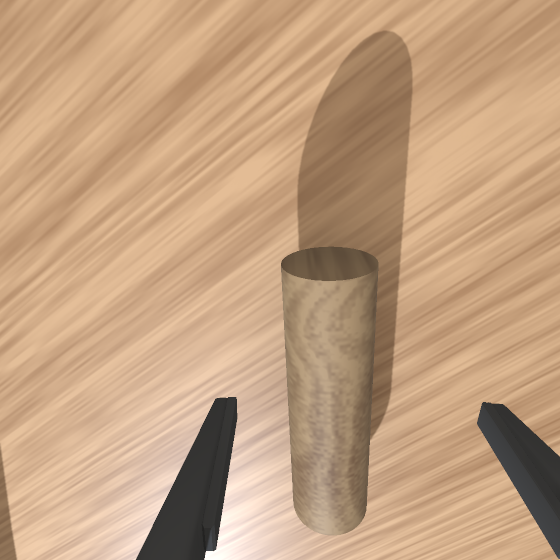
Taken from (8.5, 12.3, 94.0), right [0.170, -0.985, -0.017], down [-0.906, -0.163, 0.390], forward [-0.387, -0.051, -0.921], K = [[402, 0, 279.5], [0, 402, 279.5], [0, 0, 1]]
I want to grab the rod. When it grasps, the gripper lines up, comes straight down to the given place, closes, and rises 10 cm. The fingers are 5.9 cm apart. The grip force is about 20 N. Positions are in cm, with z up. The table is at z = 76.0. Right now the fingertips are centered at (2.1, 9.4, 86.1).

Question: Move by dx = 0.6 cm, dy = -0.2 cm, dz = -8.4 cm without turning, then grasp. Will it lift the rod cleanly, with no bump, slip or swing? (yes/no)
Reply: yes

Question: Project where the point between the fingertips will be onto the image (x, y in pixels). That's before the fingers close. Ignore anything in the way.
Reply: (333, 265)

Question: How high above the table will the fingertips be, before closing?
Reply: 1.7 cm
